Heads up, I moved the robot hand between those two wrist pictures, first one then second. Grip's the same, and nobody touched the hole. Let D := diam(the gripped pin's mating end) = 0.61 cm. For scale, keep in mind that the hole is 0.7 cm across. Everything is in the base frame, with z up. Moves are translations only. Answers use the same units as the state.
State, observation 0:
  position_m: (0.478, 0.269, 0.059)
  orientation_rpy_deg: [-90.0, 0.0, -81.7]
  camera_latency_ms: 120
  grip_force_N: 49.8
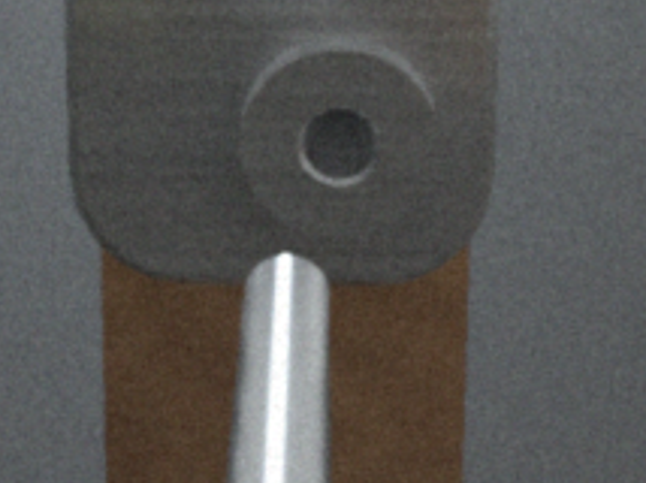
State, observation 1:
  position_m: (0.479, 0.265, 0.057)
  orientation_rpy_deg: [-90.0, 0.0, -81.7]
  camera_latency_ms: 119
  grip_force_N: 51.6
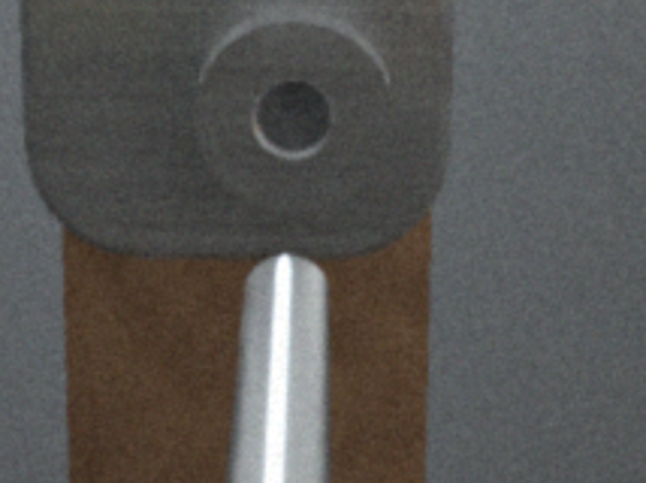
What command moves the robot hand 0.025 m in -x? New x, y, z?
(0.454, 0.265, 0.057)

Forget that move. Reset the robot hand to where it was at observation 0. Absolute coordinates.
(0.478, 0.269, 0.059)
